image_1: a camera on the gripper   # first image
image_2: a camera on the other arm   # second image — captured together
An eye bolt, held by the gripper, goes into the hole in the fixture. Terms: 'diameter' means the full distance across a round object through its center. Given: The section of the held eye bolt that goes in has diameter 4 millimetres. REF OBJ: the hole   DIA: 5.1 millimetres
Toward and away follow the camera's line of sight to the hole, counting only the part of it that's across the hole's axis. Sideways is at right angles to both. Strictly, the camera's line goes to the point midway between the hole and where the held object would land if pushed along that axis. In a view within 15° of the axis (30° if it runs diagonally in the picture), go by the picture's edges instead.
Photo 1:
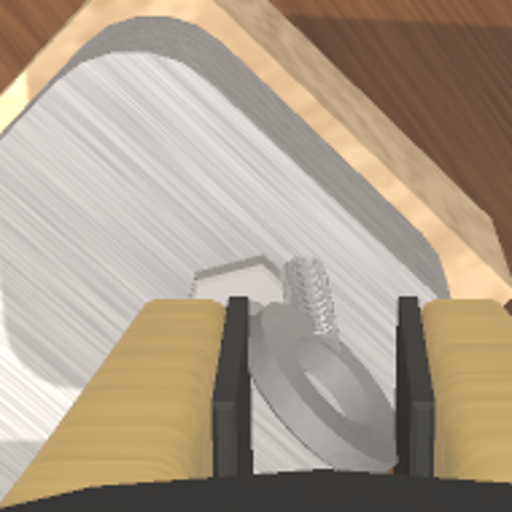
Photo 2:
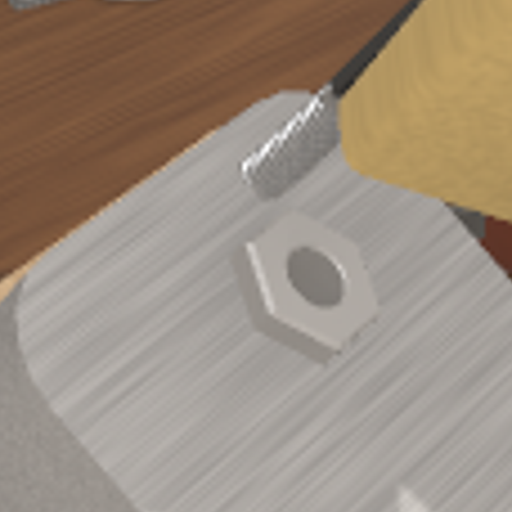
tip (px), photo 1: (303, 274)
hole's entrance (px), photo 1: (245, 328)
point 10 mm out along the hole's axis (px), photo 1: (238, 379)
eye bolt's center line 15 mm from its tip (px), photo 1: (320, 373)
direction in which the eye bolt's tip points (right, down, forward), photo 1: [-0.10, -0.48, 0.87]
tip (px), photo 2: (259, 179)
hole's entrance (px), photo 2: (317, 275)
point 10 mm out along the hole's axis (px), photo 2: (393, 206)
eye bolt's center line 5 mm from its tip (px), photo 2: (303, 141)
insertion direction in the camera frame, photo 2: [-0.52, 0.43, 0.74]
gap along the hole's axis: 2 mm
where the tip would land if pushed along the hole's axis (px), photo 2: (241, 197)
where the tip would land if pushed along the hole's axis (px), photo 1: (303, 263)
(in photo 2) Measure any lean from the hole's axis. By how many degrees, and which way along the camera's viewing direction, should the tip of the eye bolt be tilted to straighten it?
9° away from the camera
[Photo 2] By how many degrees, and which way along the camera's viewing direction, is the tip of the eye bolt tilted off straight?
9° toward the camera
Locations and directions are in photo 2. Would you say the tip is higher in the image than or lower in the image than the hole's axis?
higher
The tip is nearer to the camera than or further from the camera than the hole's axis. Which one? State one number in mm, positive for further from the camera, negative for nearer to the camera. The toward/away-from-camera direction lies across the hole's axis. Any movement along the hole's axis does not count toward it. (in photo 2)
0
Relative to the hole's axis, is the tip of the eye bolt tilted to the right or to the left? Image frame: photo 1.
left
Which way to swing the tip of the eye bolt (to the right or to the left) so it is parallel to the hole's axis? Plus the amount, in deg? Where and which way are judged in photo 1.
6° right
